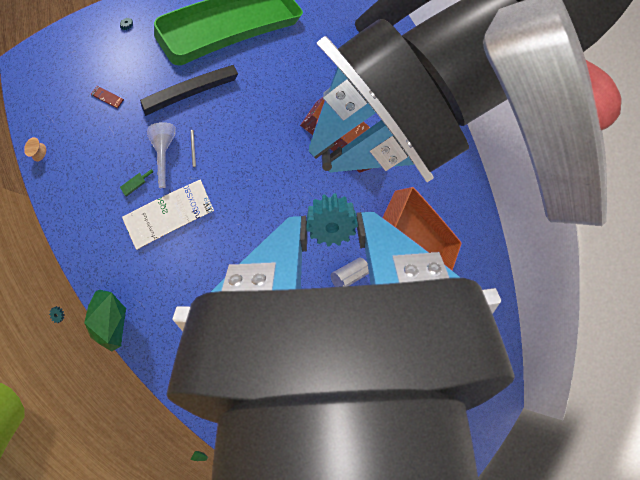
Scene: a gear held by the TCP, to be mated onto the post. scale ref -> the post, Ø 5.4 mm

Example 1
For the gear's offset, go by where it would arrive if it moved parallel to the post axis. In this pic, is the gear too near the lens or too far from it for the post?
Too far
